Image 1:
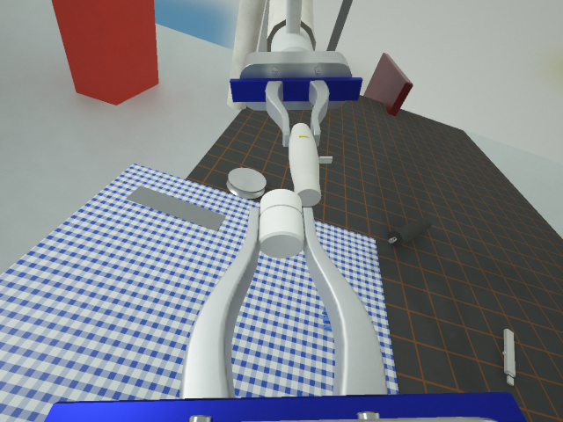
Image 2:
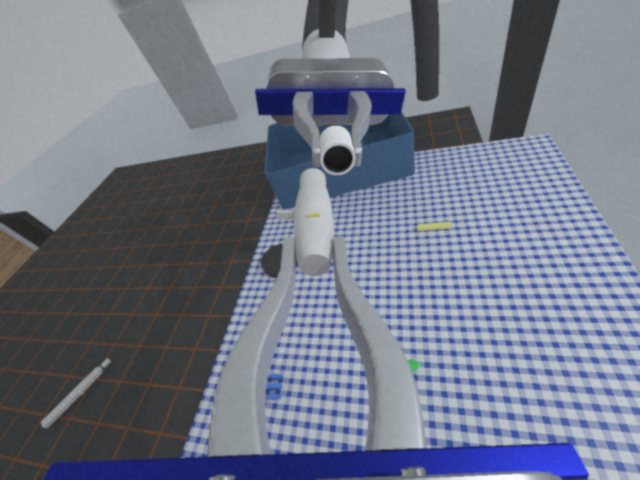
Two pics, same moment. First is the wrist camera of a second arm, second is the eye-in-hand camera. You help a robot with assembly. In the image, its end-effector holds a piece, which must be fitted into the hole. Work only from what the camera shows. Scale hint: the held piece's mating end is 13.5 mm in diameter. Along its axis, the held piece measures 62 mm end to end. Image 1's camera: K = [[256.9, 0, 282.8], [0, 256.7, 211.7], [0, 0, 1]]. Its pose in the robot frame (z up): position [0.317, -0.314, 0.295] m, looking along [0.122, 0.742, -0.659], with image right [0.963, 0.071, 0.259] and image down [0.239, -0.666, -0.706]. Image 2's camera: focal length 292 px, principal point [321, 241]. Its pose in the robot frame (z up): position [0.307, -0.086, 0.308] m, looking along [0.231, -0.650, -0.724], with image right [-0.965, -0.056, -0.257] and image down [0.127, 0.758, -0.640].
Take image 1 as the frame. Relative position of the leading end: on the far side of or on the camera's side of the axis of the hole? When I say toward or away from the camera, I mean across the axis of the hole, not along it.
far side

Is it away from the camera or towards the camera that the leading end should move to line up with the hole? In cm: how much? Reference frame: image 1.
towards, 0.73 cm

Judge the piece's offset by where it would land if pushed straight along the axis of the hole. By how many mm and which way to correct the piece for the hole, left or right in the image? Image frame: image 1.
13.3 mm left

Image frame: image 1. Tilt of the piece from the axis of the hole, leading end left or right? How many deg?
0 degrees
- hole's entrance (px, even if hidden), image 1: [280, 203]
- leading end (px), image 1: [308, 198]
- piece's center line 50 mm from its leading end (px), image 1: [301, 141]
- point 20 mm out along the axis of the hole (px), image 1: [280, 175]
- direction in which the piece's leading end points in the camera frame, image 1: [0.02, 0.75, -0.66]
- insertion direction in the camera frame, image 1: [0.02, 0.75, -0.66]
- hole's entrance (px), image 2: [337, 159]
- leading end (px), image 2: [312, 179]
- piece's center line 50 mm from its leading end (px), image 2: [314, 242]
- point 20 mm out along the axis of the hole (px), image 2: [340, 178]
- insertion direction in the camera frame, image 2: [-0.03, -0.68, 0.74]
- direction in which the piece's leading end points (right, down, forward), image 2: [-0.03, -0.68, 0.74]
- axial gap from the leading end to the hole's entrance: 0.95 cm
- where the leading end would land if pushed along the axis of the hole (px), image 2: [312, 170]
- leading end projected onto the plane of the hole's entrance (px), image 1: [309, 212]
